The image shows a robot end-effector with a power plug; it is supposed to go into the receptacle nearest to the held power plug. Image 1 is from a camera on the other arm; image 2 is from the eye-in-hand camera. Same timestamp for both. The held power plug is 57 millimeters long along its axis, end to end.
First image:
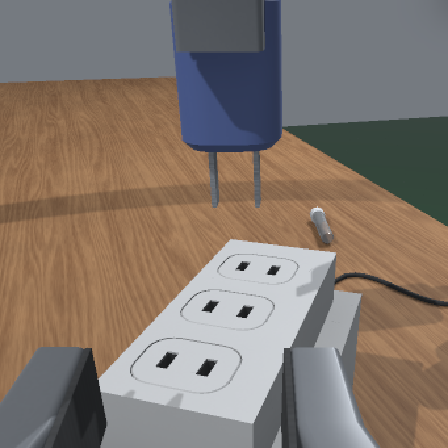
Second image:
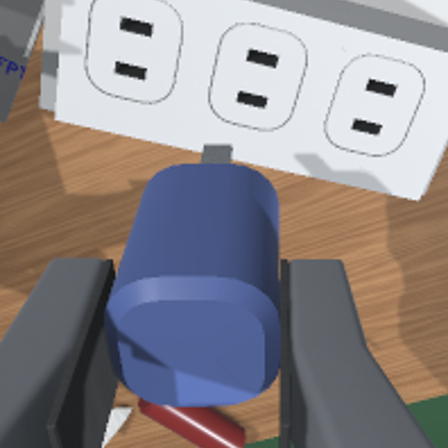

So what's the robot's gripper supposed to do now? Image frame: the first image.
Turn the power plug 14° clockwise, as seen from its rear end. Shift the power plug 3.8 mm left and 7.8 mm to the far side. Then guide it straight in.
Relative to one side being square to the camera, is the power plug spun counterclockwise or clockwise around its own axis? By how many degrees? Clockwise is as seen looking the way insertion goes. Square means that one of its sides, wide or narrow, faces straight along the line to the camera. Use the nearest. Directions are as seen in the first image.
clockwise, 7°
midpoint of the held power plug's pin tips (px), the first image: (237, 204)
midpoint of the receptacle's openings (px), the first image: (227, 308)
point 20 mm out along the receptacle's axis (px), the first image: (226, 255)
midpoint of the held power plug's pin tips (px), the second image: (219, 171)
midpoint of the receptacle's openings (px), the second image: (257, 79)
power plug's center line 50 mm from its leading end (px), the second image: (197, 326)
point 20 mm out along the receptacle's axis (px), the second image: (254, 112)
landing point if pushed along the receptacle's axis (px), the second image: (231, 94)
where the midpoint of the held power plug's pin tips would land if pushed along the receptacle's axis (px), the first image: (239, 319)
